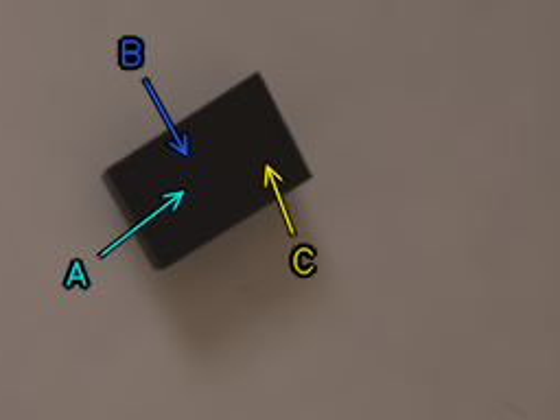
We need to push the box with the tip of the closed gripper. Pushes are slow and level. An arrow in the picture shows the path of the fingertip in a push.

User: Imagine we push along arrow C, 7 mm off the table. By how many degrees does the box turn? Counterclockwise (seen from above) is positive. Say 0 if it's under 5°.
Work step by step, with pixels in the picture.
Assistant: The push goes from (292, 233) to (267, 166).
In the picture, it goes mostly up.
The center of mass is at (202, 177).
The push's line passes right of the center of mass.
Pushing up, right of the center of mass, turns it counterclockwise.
Answer: 21
